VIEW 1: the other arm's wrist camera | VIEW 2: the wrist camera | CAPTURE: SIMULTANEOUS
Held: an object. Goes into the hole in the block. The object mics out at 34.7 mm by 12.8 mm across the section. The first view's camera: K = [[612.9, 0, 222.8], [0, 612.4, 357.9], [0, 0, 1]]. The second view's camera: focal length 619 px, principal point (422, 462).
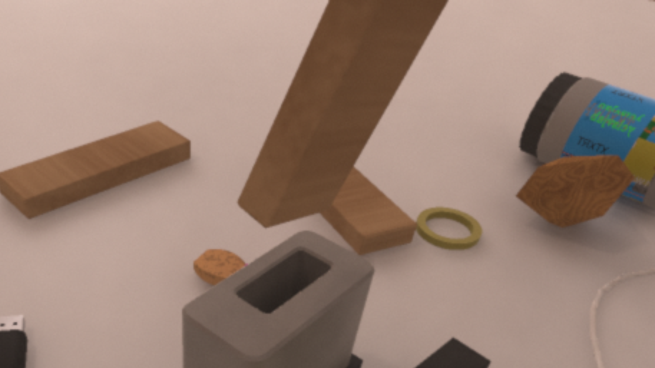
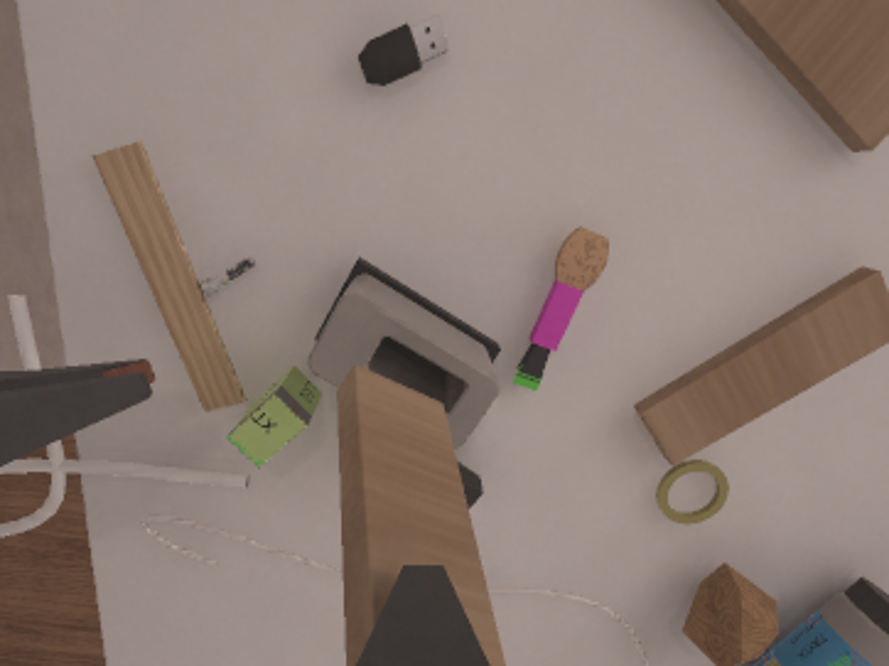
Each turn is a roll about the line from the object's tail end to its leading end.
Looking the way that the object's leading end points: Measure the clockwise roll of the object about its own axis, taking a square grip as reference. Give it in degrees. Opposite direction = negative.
30

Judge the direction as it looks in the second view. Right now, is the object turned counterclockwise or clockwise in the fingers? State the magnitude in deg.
clockwise, 30°

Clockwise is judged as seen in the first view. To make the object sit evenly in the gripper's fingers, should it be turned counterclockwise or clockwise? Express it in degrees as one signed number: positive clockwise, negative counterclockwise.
-30
